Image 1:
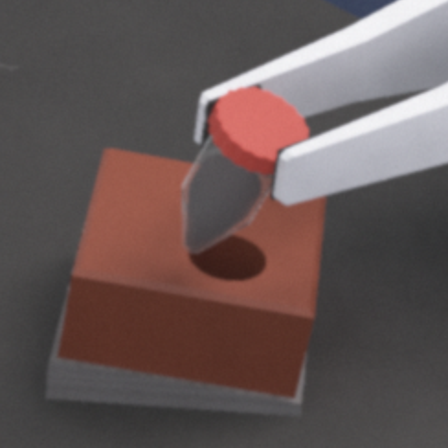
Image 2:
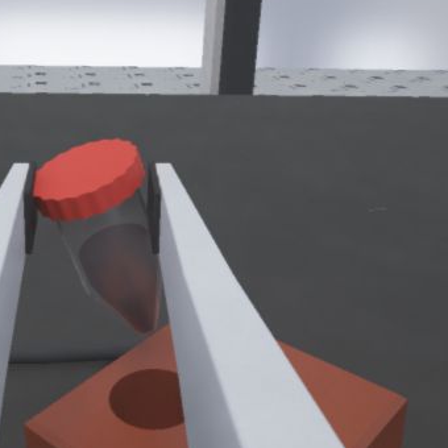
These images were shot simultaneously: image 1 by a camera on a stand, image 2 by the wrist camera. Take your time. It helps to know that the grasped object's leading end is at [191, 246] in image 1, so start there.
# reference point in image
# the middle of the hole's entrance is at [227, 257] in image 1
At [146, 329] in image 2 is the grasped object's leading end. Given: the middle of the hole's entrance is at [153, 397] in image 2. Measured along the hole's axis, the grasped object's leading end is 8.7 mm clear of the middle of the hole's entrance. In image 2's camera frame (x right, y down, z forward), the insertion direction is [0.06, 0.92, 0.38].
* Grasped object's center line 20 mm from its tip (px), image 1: [222, 194]
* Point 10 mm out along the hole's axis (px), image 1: [234, 225]
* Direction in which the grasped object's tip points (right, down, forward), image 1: [-0.45, 0.73, 0.51]
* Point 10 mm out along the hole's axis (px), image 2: [152, 361]
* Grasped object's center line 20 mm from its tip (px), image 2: [120, 264]
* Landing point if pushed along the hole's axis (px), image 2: [148, 358]
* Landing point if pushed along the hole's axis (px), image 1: [186, 273]
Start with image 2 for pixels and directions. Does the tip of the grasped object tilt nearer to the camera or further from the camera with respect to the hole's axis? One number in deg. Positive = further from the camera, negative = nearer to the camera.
5
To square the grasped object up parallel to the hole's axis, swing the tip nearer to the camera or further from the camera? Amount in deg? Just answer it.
5° nearer
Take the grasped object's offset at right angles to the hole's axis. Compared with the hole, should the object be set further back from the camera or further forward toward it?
Further forward
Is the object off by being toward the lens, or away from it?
Away from the lens, 14.2 mm.
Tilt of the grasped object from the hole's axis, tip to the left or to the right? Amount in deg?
15° right
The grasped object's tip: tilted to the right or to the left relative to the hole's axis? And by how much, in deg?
15° right
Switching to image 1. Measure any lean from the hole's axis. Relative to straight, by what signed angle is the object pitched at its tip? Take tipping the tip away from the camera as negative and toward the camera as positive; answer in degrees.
-8°
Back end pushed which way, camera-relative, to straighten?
Away from the camera.
